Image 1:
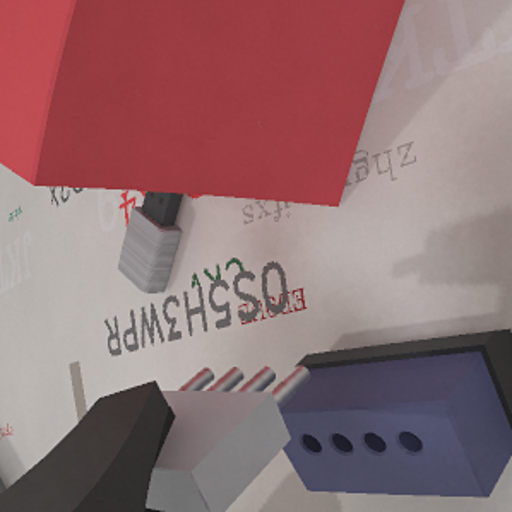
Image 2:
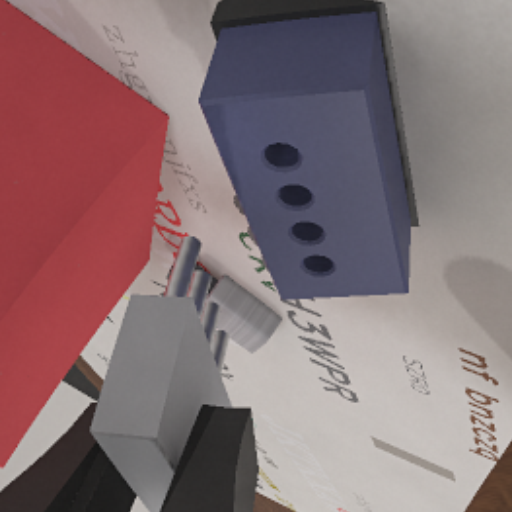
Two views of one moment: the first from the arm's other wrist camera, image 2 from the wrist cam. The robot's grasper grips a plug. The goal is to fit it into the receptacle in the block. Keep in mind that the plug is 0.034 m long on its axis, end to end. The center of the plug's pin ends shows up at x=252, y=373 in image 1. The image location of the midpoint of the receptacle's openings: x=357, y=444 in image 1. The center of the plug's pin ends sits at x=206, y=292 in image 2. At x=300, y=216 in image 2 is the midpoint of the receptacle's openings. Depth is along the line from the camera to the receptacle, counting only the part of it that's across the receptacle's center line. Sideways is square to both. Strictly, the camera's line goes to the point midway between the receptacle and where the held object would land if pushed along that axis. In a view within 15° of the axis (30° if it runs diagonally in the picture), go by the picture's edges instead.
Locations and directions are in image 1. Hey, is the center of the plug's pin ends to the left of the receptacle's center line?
yes

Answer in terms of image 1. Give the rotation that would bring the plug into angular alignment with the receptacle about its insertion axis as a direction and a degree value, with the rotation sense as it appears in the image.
anticlockwise 6.8 deg

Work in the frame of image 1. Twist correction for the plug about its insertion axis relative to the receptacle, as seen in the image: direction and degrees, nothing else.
counterclockwise 6.8°

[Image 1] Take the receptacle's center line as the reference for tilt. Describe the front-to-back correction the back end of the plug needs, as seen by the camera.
Leaning away from the camera

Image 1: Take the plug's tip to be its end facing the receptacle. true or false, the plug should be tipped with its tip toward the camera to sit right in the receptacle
true
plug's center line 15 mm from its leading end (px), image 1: x=203, y=418
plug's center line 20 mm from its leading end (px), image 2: x=178, y=402
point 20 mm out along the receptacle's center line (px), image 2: x=285, y=338
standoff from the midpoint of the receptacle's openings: 2.2 mm
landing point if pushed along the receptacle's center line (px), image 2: x=209, y=281
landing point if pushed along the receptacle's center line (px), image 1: x=259, y=367
